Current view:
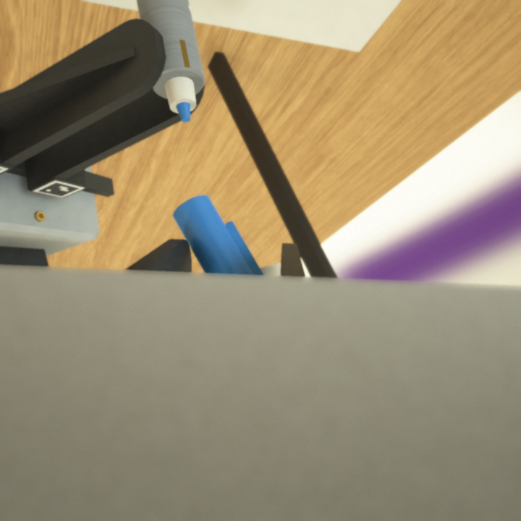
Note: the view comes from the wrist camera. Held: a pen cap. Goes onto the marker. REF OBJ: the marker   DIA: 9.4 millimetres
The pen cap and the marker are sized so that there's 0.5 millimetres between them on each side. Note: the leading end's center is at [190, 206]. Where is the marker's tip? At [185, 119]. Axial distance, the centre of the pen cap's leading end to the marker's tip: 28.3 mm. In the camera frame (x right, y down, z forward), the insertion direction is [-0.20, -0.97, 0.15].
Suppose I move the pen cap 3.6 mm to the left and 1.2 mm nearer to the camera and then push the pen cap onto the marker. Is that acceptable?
No. That move goes the wrong way. Swing the pen cap's rear end 18° to the left and 3° further from the camera, pivoting on its leading end. Move the pen cap 3.6 mm to the right and 1.2 mm nearer to the camera. Then slide it straight on.
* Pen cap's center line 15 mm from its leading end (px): [214, 247]
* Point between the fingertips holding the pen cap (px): [235, 271]
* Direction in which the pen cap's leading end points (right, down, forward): [-0.50, -0.85, 0.15]
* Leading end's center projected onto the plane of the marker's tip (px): [175, 123]
